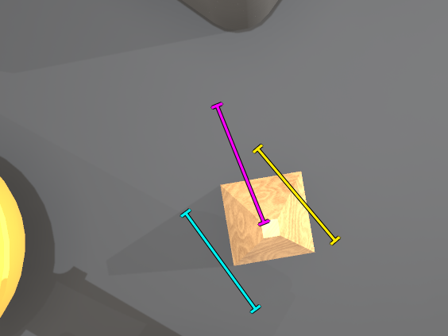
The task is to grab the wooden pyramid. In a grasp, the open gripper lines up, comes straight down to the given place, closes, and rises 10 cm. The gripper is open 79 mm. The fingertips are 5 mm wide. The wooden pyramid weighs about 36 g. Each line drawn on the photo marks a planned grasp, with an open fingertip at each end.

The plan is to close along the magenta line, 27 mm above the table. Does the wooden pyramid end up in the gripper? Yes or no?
No
